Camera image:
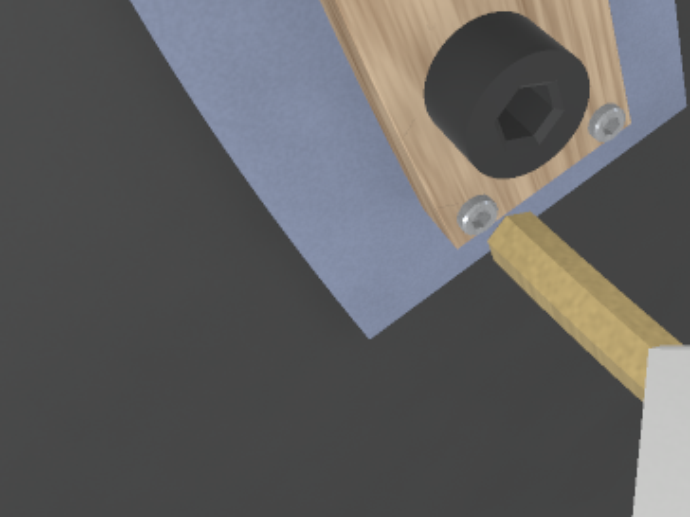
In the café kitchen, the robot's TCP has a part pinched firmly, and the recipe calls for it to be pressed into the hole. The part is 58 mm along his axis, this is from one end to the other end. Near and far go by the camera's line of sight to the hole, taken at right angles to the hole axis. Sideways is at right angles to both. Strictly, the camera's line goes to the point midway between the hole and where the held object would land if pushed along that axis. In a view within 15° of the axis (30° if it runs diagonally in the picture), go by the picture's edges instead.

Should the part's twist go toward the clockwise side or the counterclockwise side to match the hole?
counterclockwise

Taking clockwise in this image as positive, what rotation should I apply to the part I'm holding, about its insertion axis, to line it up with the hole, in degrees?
-5°

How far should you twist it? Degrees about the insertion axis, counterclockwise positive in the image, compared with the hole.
+5

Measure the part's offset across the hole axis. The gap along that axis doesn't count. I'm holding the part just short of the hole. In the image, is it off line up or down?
down

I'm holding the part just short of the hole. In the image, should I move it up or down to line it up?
up

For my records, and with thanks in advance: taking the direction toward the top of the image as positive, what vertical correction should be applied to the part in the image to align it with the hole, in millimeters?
+13.5 mm

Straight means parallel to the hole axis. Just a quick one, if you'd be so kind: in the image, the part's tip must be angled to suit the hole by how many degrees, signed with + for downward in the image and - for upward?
-3°

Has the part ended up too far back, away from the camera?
Yes

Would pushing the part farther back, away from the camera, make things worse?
Yes

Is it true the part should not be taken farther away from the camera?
Yes
